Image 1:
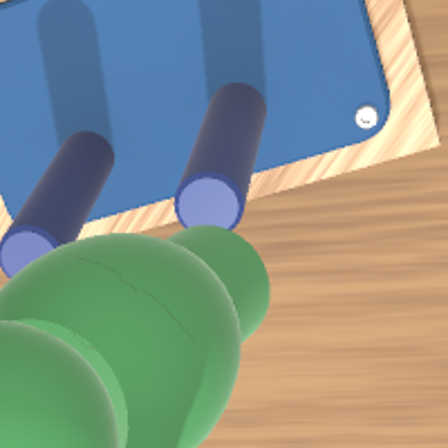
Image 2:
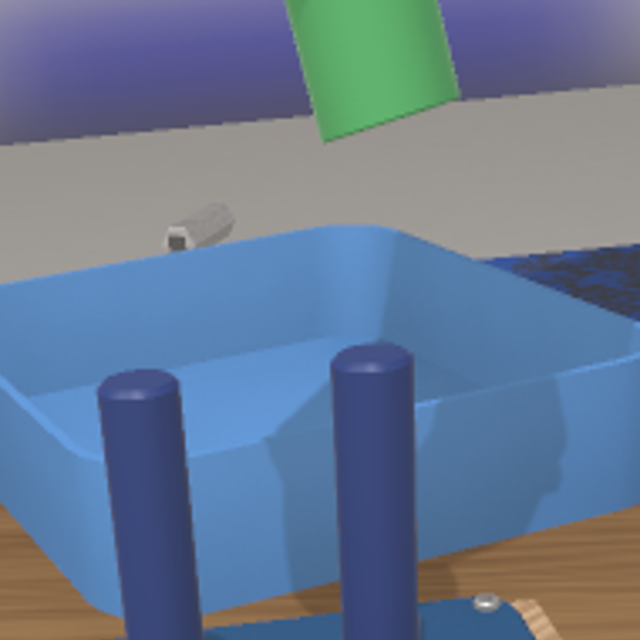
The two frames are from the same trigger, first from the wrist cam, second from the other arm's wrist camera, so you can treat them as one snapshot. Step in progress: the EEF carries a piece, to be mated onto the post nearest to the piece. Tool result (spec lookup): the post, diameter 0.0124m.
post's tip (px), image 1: (208, 206)
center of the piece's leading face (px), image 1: (209, 286)
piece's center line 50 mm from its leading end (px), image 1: (64, 393)
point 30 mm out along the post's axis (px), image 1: (187, 275)
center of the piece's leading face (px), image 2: (390, 121)
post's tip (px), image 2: (371, 353)
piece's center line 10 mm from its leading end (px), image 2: (371, 44)
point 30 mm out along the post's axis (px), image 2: (365, 137)
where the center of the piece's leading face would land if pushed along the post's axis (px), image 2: (396, 355)
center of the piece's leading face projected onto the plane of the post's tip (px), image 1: (229, 211)

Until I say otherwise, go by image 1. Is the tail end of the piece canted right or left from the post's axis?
left

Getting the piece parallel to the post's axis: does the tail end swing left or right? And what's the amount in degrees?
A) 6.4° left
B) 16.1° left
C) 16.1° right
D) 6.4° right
C

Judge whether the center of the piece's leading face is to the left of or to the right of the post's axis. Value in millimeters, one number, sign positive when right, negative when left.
3.8

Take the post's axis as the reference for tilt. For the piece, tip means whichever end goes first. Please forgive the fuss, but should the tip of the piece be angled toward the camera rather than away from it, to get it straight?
Yes

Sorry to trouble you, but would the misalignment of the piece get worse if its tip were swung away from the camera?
Yes

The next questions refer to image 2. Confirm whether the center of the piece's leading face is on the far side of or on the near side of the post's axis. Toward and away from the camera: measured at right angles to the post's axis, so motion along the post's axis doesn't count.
near side

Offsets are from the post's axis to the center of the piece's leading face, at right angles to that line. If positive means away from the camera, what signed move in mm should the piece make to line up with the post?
+1.3 mm
